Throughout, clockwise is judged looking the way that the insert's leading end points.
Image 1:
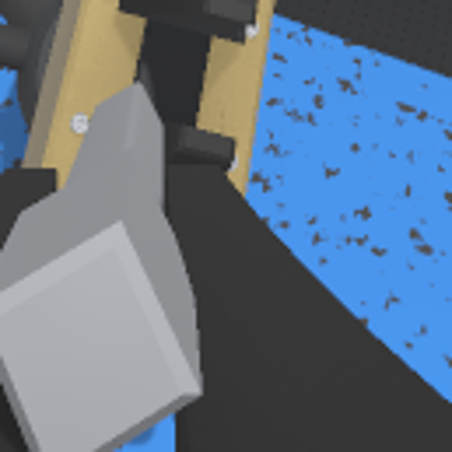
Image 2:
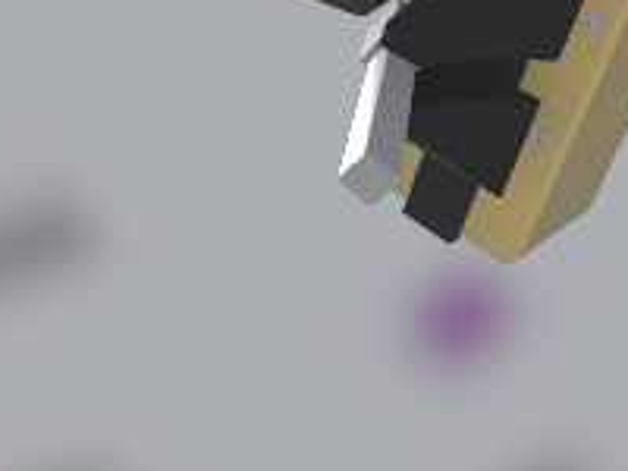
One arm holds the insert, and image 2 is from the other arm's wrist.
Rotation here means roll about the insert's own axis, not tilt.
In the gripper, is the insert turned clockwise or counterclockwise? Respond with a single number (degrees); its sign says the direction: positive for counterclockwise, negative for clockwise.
+27
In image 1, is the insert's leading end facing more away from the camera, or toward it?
away
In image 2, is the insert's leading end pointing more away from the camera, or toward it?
toward
